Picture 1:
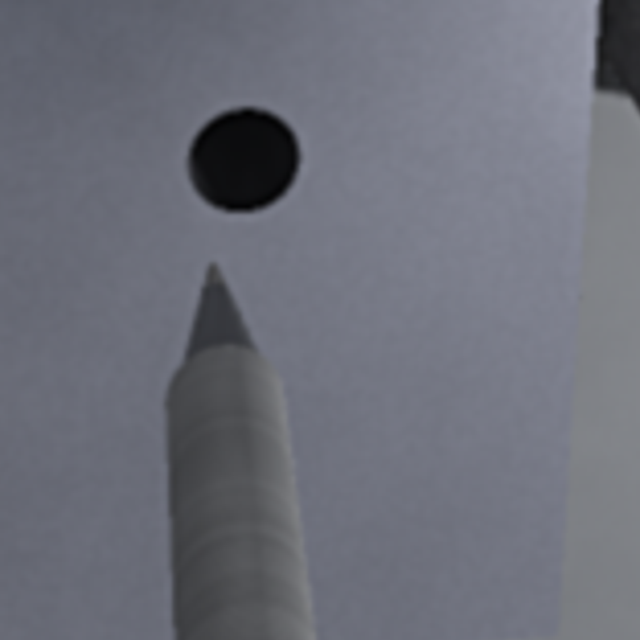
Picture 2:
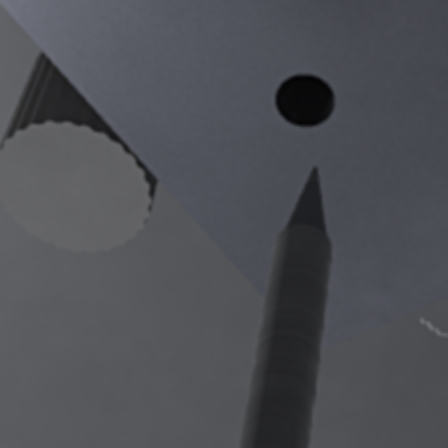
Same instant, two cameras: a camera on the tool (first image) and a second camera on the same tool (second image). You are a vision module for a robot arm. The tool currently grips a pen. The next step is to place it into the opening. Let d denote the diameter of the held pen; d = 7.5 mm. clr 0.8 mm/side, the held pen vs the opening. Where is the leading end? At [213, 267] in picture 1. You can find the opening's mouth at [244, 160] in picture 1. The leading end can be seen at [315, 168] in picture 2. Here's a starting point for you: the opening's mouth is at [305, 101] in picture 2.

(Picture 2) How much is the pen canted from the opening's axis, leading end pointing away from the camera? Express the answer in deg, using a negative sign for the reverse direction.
3
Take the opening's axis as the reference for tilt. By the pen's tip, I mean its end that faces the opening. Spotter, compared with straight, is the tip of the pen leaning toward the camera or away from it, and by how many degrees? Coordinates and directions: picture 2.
Away from the camera, 3°
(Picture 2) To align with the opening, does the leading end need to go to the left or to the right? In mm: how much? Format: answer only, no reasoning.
left, 3 mm
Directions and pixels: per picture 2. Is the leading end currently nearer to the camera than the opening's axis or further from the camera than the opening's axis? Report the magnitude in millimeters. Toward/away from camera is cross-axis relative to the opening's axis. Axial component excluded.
nearer, 2 mm
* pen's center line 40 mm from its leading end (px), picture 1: [242, 617]
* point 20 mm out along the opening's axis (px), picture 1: [263, 270]
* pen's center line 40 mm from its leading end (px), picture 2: [285, 373]
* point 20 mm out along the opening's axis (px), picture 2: [293, 185]
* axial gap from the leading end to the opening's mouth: 19 mm
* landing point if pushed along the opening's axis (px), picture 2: [324, 89]
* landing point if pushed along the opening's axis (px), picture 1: [200, 163]
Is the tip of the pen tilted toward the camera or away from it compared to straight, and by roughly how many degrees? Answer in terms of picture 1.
Toward the camera, 2°
